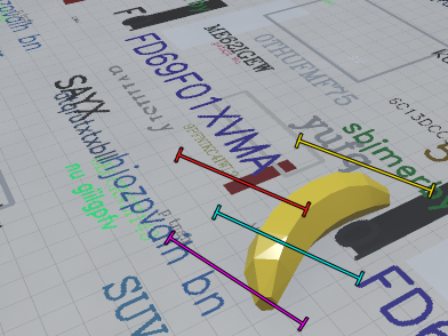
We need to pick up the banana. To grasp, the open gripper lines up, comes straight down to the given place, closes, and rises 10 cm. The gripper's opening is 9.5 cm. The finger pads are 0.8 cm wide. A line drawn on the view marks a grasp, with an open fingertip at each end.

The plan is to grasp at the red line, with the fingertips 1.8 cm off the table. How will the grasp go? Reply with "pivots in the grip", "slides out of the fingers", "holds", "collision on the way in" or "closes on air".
collision on the way in
